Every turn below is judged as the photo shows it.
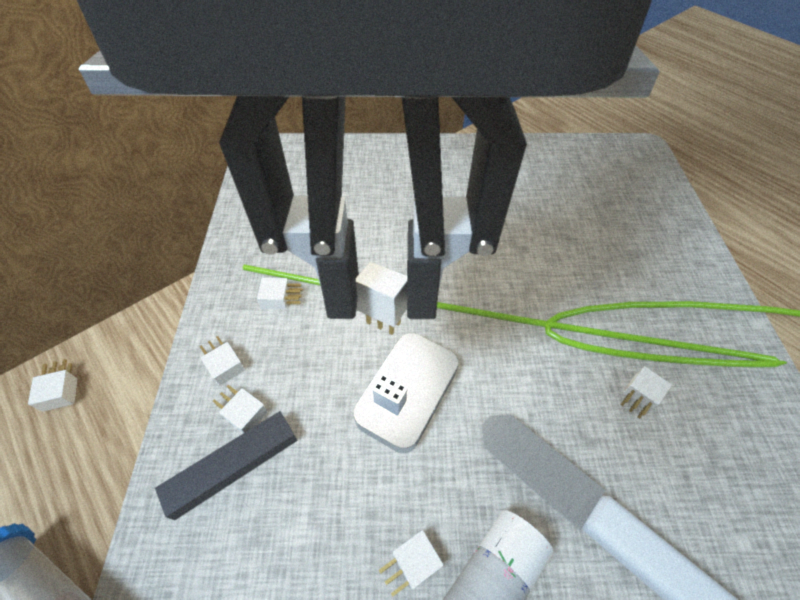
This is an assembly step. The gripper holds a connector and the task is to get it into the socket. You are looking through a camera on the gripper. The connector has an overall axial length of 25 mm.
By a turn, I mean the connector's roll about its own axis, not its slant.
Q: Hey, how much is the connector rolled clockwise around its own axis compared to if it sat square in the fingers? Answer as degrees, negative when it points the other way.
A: 28.3
